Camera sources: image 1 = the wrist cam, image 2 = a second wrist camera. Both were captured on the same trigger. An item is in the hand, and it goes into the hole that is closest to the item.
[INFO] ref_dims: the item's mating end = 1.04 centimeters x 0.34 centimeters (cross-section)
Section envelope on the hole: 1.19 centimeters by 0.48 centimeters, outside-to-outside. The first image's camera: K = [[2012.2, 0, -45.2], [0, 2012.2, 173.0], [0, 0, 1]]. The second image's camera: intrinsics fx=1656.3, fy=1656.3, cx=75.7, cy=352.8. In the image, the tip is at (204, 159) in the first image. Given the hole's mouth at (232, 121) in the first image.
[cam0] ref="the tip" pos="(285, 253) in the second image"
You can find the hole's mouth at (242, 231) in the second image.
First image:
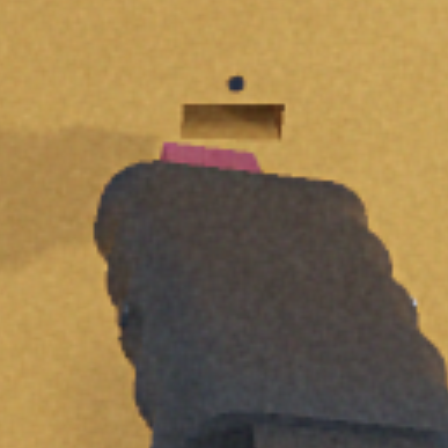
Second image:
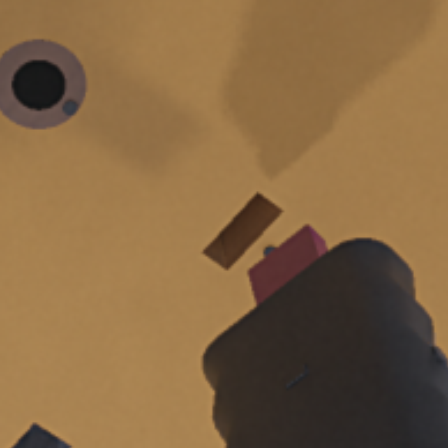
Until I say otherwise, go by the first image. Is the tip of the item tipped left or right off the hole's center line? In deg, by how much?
left, 4°

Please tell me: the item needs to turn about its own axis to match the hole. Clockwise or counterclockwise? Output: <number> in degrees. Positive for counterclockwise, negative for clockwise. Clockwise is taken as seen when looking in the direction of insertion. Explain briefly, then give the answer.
Across its tip, its midline runs from (161, 154) to (247, 164)
Matched to the hole, that would run from (160, 160) to (248, 159)
So it's rolled about 8° clockwise
Answer: 8

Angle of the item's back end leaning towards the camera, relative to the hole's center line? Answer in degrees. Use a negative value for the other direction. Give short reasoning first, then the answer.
If it were straight, the item would be seen about 32° from end-on
It's seen about 28° from end-on
Its back end leans 32 - 28 = 4° towards the camera, so its tip points away from the camera
Answer: 4

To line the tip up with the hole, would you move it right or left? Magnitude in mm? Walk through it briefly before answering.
Tip at (204, 159), hole at (232, 121)
Gap along the axis ≈ 11.5 mm
Pushed straight in, it lands at (192, 108)
Its miss has a component of 34.9 px left
Scale that way ≈ 8.63 px/mm
Offset = 34.9 / 8.63 = 4.0 mm
Answer: right, 4.0 mm

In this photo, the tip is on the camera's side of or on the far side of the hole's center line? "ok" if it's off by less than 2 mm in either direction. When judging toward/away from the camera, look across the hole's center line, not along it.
camera's side
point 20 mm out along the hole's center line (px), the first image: (256, 214)
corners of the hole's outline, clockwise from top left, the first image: (183, 103), (284, 104), (280, 140), (179, 139)
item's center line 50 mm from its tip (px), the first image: (298, 405)
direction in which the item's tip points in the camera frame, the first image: [-0.06, -0.45, 0.89]
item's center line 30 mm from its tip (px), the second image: (327, 393)
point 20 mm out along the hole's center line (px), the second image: (258, 303)
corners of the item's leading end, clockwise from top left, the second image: (248, 269), (306, 223), (322, 238), (264, 283)
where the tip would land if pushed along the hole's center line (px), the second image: (274, 214)
